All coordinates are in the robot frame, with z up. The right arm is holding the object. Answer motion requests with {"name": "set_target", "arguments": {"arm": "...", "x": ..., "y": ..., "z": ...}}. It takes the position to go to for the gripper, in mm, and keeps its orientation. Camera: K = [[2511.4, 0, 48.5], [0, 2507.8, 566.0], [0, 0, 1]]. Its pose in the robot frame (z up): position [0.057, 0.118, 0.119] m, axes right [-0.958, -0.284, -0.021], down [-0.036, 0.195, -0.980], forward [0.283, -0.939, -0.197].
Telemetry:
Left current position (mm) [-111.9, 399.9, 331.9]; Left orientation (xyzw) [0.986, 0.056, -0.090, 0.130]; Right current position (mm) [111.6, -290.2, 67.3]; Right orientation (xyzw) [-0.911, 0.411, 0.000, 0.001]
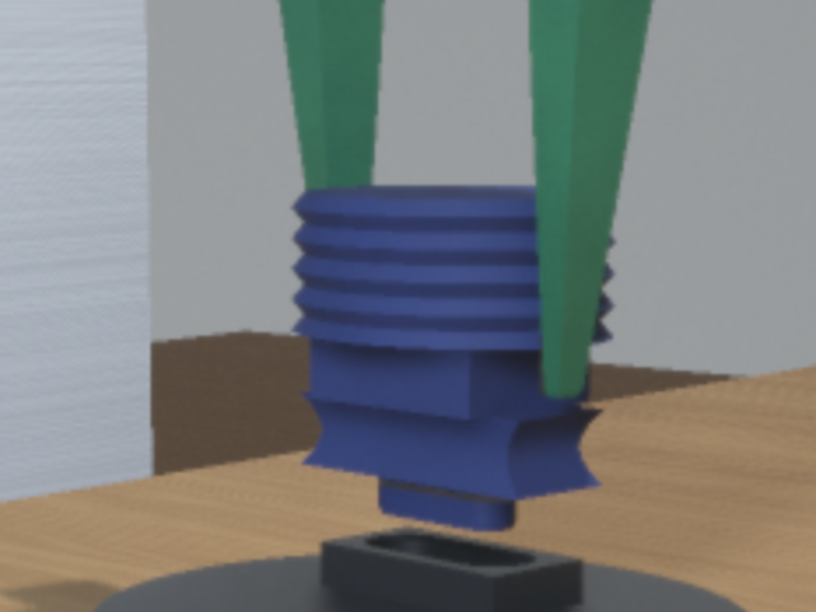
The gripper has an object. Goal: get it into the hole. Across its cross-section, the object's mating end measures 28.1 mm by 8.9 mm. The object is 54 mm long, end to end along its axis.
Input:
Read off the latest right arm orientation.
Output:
[-0.911, 0.411, 0.000, 0.001]
